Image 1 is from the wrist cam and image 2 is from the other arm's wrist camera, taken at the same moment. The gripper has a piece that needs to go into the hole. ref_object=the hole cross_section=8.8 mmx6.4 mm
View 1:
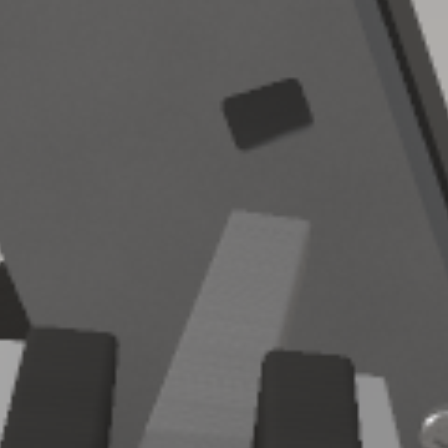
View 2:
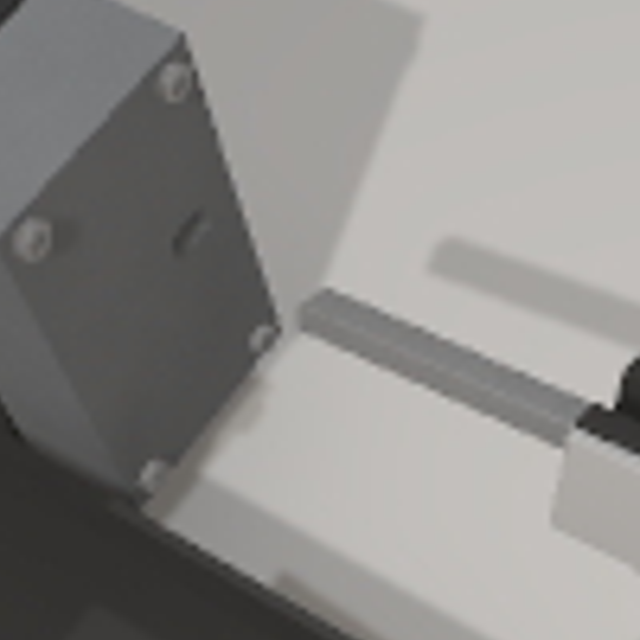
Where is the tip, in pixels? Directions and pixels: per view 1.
x=268, y=241
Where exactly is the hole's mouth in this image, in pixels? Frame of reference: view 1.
x=268, y=115
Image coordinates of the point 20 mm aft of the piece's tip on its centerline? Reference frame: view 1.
x=246, y=309
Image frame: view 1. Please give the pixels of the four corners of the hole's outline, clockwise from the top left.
x=218, y=100, x=297, y=75, x=317, y=129, x=238, y=154
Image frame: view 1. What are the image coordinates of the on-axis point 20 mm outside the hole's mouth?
x=259, y=186
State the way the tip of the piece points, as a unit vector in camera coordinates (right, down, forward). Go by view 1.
[0.10, -0.28, 0.96]
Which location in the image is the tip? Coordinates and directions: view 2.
x=313, y=308
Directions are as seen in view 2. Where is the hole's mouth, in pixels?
x=190, y=234
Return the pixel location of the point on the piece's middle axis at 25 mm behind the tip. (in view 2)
x=434, y=362
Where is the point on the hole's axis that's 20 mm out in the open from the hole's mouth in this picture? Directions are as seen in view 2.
x=285, y=282
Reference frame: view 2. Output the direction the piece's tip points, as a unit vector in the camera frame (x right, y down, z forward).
[-0.83, -0.38, 0.40]
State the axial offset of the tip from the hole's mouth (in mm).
25
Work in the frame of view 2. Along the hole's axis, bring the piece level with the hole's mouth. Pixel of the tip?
x=194, y=248
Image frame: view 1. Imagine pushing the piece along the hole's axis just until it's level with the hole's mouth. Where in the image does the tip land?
x=277, y=147
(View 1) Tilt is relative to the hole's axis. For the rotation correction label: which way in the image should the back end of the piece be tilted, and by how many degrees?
Right, 4°
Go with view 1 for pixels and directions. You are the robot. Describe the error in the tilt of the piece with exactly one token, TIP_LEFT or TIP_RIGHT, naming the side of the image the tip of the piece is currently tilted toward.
TIP_RIGHT
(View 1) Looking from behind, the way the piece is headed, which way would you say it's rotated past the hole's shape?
Clockwise.
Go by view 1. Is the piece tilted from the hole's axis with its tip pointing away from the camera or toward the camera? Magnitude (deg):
6° away
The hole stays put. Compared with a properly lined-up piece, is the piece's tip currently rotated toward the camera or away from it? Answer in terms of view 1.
The tip is rotated 6° away from the camera.
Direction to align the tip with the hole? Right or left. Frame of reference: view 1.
Left
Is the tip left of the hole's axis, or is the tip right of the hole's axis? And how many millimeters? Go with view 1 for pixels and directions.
1 mm right
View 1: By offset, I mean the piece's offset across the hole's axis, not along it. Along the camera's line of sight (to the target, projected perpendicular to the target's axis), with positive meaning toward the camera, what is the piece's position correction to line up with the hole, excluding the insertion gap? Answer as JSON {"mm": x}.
{"mm": 4}
